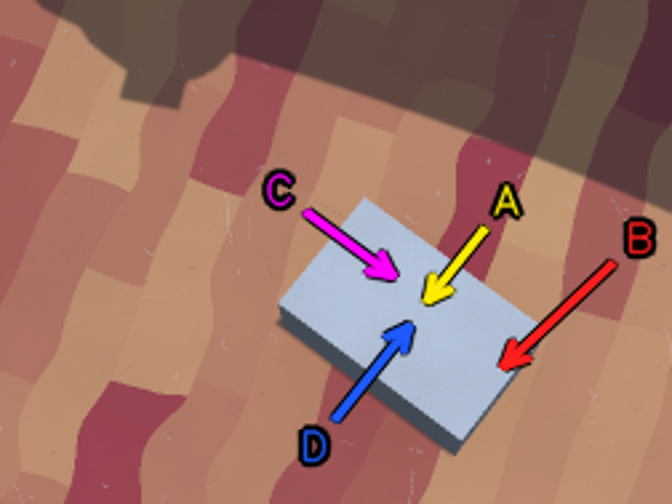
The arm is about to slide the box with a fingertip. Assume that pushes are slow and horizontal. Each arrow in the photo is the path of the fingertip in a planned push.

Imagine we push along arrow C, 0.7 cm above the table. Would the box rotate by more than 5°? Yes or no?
Yes
